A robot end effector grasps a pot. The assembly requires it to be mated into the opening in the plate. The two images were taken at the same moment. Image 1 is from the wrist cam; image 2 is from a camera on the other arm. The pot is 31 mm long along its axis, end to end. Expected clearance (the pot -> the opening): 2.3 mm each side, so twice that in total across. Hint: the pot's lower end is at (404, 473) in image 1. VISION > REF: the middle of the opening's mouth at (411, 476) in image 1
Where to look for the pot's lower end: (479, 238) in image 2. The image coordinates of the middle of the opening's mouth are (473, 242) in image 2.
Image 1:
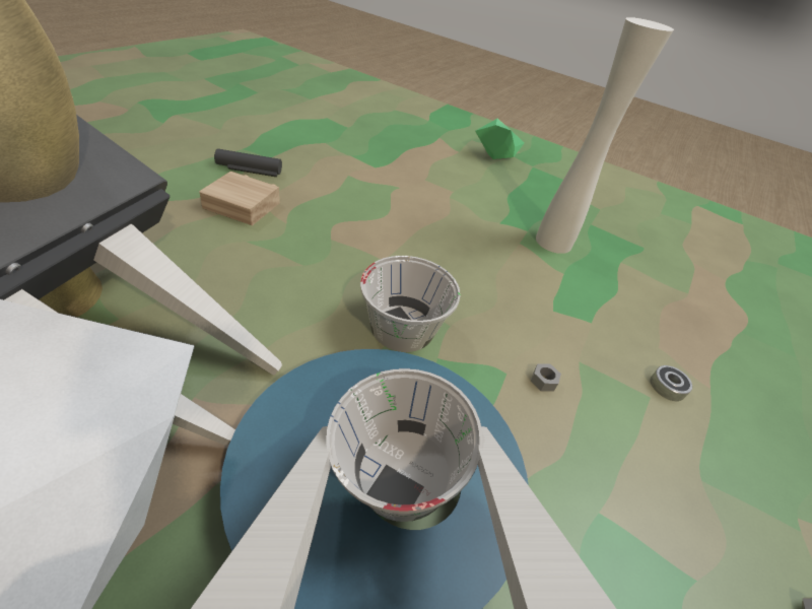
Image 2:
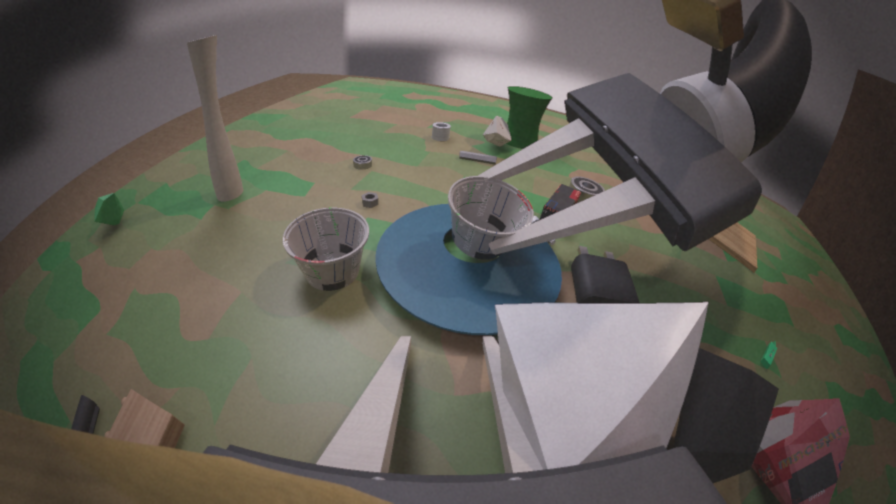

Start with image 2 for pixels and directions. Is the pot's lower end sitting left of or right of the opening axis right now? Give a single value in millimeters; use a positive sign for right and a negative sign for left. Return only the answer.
3
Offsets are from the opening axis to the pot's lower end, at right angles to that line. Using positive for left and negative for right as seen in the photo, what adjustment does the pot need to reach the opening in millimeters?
+3 mm
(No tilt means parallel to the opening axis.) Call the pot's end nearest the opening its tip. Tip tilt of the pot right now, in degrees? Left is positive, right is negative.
+6°
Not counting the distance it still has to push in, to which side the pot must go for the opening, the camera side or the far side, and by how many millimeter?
To the far side, 3 mm.
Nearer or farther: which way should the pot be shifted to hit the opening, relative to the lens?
Farther
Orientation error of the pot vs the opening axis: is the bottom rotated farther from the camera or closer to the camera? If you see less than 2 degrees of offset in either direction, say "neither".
Farther
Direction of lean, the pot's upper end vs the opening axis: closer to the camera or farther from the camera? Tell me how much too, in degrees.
Closer, 6 degrees
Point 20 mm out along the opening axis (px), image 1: (419, 450)
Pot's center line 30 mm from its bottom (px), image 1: (404, 432)
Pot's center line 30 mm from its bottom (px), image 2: (491, 203)
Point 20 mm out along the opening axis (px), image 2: (478, 217)
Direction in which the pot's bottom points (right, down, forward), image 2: [-0.18, 0.66, 0.73]
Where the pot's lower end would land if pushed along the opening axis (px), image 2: (477, 245)
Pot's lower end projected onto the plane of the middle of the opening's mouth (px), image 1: (402, 480)
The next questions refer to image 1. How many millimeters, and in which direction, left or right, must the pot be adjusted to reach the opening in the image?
3 mm, right
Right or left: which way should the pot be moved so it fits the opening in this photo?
right
